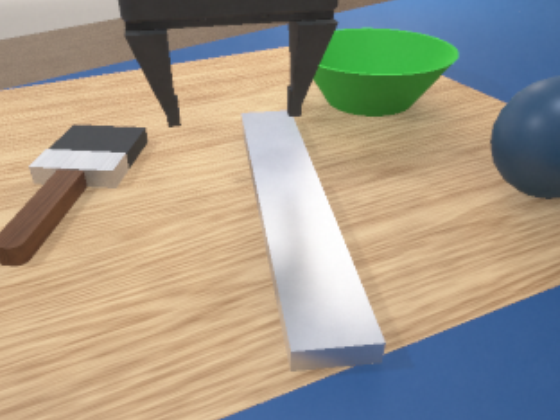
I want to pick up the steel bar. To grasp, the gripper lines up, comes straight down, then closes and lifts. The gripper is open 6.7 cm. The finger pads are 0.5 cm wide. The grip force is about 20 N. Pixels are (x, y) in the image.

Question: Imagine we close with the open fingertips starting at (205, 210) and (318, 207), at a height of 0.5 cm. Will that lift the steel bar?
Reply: No
